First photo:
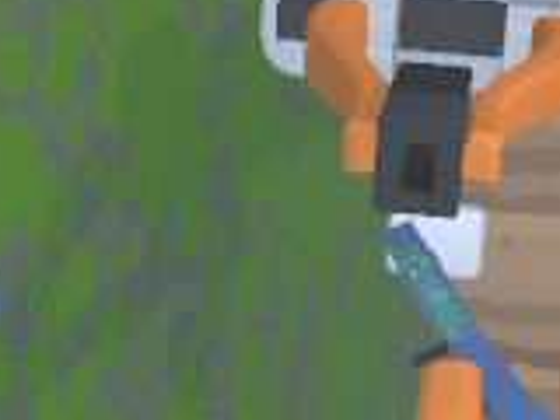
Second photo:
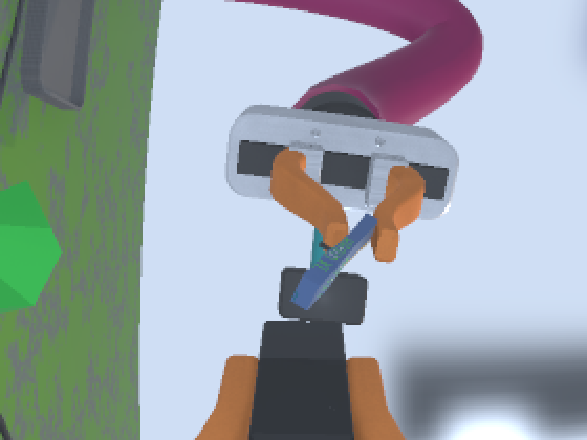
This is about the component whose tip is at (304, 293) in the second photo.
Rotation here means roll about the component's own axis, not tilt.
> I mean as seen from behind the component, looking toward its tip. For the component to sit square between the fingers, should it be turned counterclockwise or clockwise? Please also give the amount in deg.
clockwise, 18°
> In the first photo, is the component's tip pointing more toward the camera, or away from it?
away
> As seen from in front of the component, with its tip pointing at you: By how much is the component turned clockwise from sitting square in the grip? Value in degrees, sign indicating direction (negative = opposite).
18
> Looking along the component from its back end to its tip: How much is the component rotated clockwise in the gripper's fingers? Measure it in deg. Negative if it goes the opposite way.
-18
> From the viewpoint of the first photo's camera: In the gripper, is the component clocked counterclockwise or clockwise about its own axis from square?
counterclockwise
